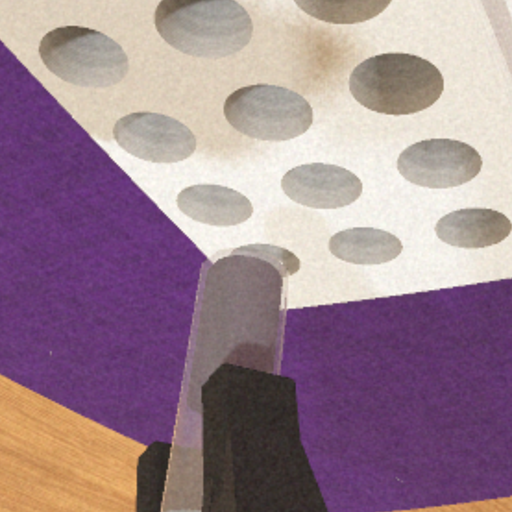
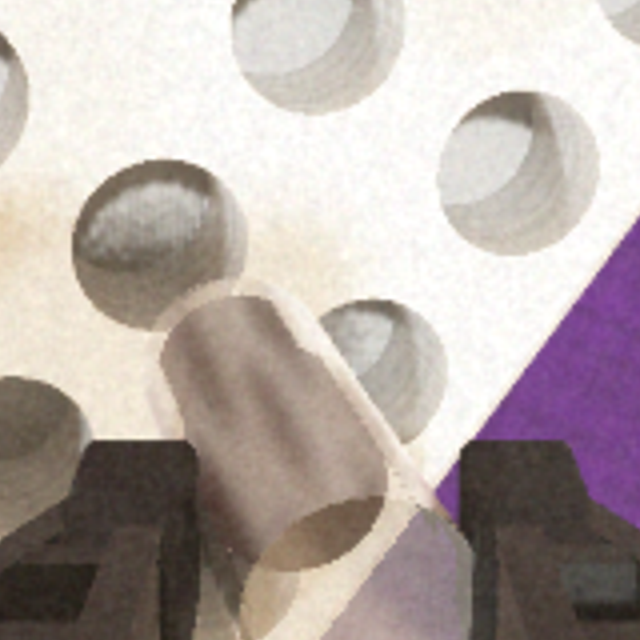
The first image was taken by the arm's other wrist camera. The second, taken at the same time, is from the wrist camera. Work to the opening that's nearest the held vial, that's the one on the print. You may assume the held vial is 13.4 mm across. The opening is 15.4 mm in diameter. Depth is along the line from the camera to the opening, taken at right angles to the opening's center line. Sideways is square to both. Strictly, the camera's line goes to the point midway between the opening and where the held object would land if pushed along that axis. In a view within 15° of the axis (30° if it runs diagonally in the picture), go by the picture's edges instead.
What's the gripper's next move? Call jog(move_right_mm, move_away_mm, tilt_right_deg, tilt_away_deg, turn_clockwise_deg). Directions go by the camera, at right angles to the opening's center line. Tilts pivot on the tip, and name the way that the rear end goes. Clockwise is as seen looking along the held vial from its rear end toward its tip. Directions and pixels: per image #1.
jog(0.1, -0.1, -1, 1, 0)
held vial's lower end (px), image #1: (246, 268)
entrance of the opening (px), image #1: (268, 113)
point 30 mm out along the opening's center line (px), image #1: (246, 269)
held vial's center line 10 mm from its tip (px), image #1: (238, 327)
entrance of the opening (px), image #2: (160, 246)
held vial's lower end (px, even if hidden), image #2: (232, 363)
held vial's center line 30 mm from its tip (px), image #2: (323, 537)
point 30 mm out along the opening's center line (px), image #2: (231, 363)
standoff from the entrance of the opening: 29.8 mm
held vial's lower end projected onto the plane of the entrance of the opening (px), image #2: (161, 247)
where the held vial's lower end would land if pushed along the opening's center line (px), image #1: (267, 113)
